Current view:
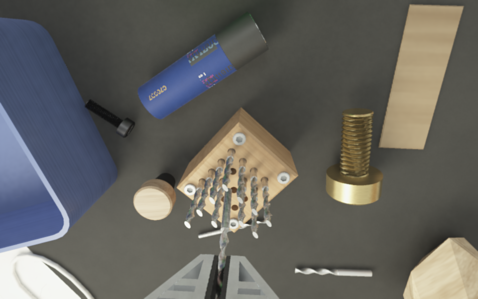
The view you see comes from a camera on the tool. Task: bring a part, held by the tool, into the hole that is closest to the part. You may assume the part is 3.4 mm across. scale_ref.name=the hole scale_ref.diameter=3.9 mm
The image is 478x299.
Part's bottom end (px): (228, 190)
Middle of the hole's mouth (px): (232, 171)
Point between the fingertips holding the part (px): (222, 268)
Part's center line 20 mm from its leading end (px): (225, 225)
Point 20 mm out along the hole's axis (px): (230, 190)
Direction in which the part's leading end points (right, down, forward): [0.03, -0.58, 0.81]
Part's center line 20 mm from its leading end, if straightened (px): (224, 215)
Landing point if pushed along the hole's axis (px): (231, 171)
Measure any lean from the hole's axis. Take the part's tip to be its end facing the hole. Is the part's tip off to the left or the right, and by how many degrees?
The left, 3°
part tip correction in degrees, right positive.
3
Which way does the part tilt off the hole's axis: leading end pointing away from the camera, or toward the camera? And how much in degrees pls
15° toward
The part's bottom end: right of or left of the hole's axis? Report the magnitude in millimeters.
0.7 mm left
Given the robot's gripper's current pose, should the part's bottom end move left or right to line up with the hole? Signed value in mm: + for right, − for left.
0.7
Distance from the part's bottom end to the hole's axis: 0.8 mm
